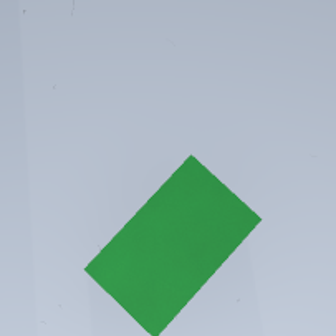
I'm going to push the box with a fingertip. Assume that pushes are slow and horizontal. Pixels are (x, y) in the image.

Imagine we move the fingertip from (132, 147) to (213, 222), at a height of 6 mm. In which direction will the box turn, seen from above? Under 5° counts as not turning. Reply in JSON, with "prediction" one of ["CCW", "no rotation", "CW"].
{"prediction": "CW"}
